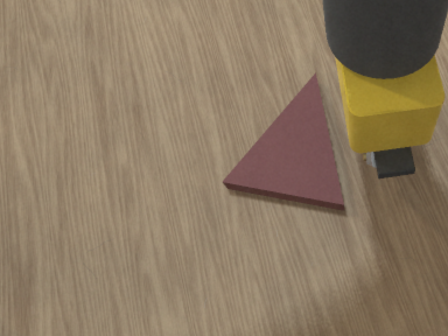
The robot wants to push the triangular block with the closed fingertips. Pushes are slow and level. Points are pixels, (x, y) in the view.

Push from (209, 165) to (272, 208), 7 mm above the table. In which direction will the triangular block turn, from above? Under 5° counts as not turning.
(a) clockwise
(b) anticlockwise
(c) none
b
